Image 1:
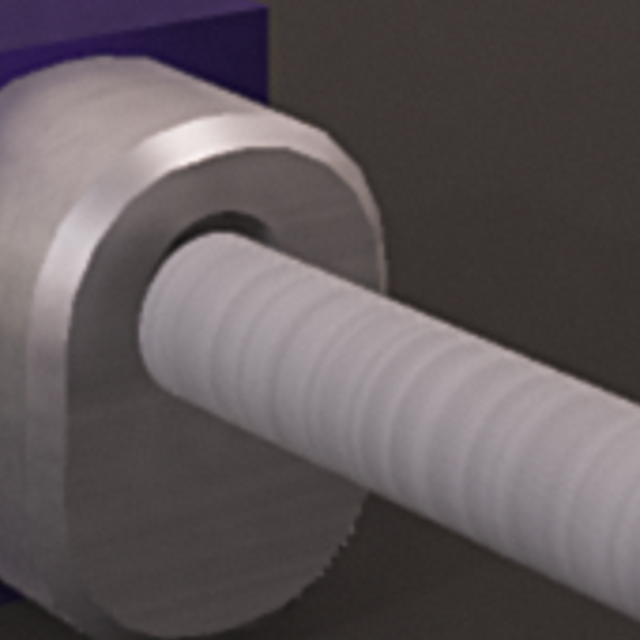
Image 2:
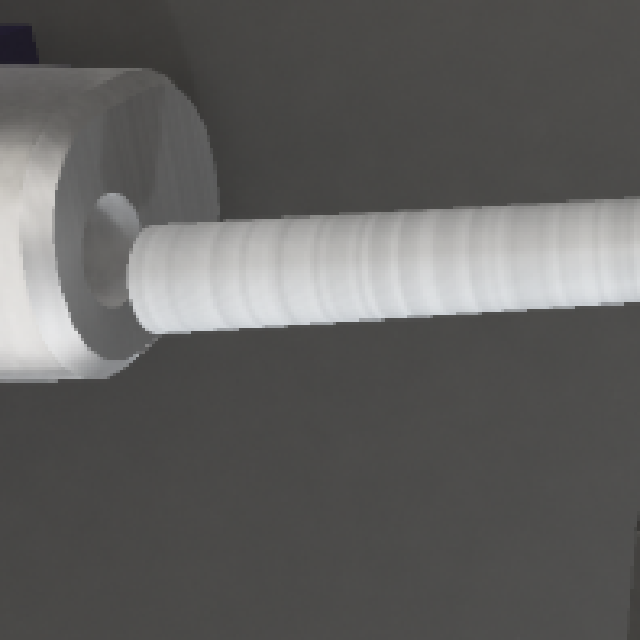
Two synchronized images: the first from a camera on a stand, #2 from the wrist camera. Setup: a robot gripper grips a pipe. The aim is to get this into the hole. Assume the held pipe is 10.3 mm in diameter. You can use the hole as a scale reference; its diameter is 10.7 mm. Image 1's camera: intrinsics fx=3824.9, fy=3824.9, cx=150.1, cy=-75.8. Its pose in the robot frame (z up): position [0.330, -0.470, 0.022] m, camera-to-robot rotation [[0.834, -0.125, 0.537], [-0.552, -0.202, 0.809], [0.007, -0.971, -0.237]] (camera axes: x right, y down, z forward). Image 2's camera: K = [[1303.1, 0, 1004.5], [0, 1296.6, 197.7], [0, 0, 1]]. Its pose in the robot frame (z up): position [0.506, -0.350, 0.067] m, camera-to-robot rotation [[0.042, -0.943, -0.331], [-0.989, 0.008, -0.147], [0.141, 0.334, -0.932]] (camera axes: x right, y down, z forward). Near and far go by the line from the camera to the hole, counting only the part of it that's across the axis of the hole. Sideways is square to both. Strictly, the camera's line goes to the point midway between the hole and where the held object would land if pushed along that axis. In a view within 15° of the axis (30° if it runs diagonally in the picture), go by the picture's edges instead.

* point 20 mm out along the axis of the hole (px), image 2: (342, 247)
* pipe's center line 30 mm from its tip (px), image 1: (542, 468)
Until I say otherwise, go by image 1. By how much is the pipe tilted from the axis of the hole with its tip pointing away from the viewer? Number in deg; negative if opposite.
-3
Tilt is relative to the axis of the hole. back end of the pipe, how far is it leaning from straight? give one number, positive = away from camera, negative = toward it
+3°
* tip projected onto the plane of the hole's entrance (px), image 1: (177, 300)
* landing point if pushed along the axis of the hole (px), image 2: (118, 280)
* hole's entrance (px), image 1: (217, 294)
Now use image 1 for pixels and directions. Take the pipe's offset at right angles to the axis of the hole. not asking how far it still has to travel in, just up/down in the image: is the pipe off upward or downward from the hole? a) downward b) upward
a
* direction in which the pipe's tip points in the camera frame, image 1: [-0.59, -0.20, 0.78]
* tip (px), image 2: (157, 279)
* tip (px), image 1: (208, 315)
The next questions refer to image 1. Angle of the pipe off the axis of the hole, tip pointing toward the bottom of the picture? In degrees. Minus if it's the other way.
1
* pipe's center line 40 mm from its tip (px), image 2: (595, 252)
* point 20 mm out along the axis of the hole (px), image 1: (414, 392)
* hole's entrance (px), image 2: (113, 250)
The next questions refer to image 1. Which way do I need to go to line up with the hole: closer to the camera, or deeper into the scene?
Deeper into the scene.
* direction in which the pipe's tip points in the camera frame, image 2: [-0.99, 0.06, -0.13]
